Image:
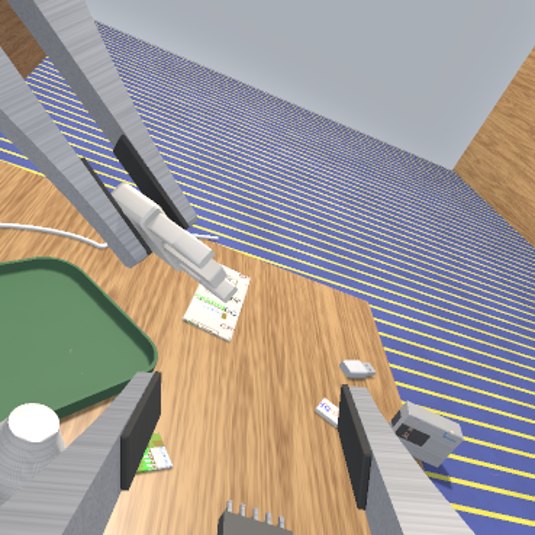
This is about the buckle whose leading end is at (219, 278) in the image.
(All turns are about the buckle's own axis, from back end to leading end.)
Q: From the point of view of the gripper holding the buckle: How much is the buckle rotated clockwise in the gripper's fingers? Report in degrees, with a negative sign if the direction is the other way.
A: 18

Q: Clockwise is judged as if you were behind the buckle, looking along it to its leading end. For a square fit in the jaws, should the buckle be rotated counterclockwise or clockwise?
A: Counterclockwise

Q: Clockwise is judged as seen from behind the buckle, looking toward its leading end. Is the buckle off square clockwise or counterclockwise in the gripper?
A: Clockwise

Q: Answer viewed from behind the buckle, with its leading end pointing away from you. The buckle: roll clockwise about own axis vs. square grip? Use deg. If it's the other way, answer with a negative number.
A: 18
